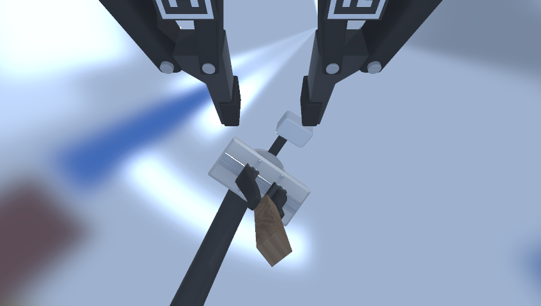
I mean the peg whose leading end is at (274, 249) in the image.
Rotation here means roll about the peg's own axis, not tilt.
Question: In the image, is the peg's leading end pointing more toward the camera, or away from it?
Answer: toward
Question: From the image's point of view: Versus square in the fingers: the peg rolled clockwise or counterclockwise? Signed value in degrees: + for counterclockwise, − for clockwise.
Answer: -18
